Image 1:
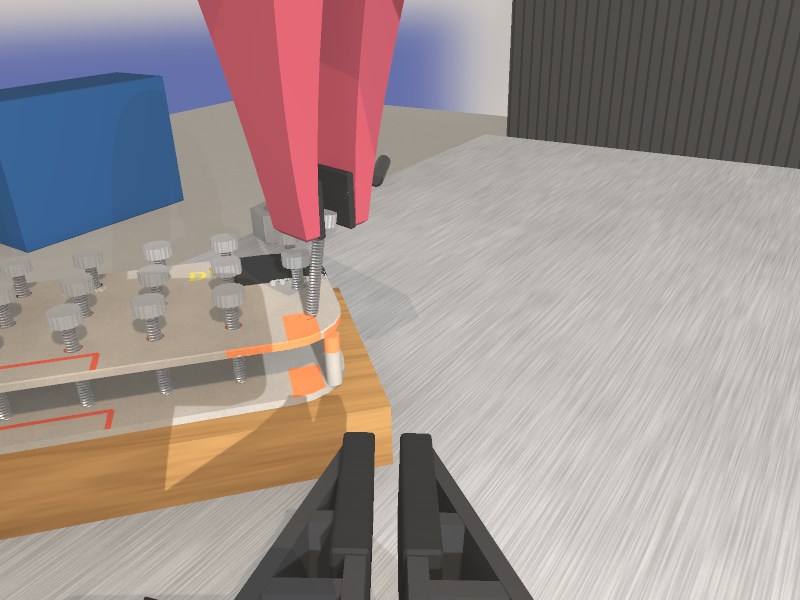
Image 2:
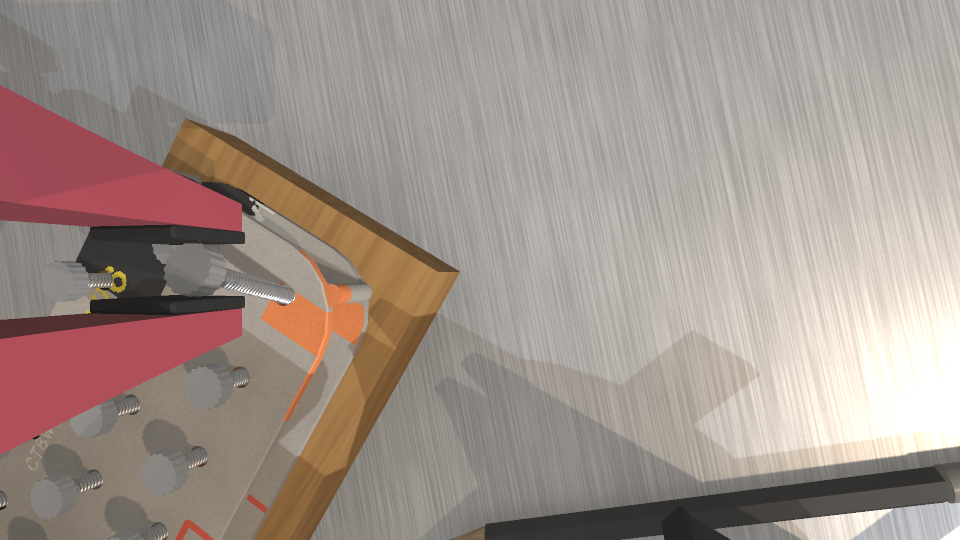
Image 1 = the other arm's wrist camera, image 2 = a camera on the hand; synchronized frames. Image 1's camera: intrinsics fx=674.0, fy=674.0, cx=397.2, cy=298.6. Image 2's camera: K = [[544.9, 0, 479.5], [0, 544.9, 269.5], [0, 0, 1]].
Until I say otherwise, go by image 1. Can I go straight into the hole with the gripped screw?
Not yet. Tilt the gripped screw's back end 10° to the left and 6° nearer to the camera, pivoting on its leading end. Shift the gripped screw 1.3 mm to the left and 2.2 mm further from the camera. Then guide it straight in.
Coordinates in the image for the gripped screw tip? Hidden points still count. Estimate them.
(311, 313)
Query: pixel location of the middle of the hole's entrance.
(307, 315)
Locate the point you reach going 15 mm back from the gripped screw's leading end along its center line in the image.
(316, 266)
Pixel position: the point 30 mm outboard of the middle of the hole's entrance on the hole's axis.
(299, 225)
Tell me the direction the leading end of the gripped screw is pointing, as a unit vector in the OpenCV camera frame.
[-0.12, 0.94, 0.31]
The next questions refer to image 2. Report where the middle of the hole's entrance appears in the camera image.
(283, 294)
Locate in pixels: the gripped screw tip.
(288, 296)
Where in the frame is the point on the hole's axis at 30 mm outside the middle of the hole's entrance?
(187, 302)
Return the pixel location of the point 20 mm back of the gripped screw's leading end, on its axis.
(232, 280)
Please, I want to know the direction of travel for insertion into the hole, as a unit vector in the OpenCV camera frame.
[0.23, 0.00, 0.97]
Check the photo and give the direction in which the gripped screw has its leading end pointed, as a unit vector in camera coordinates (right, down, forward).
[0.21, 0.20, 0.96]
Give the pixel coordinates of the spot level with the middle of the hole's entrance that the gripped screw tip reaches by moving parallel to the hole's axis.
(292, 295)
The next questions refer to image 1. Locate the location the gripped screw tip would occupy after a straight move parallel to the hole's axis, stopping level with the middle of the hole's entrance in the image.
(312, 318)
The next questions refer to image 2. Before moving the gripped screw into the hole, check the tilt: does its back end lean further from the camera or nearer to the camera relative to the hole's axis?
Nearer
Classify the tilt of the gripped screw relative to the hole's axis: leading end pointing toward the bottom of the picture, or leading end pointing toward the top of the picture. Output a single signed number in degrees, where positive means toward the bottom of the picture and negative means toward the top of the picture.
11
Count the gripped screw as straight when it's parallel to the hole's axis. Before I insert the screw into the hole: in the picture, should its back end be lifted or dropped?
Dropped
